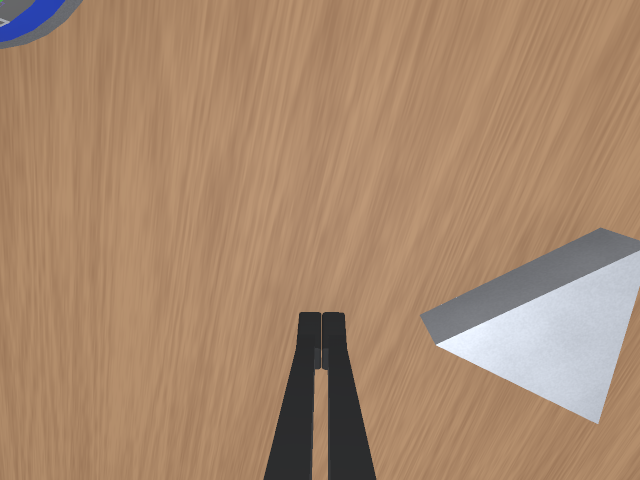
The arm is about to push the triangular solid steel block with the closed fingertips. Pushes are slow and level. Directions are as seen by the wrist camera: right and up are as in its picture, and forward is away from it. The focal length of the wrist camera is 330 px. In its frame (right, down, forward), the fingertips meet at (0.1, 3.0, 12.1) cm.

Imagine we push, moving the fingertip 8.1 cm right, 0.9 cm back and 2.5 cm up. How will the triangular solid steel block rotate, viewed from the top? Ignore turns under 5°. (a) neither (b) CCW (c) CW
c

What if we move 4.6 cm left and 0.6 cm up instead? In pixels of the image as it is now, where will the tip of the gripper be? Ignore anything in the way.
(196, 305)

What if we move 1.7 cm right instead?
(368, 321)
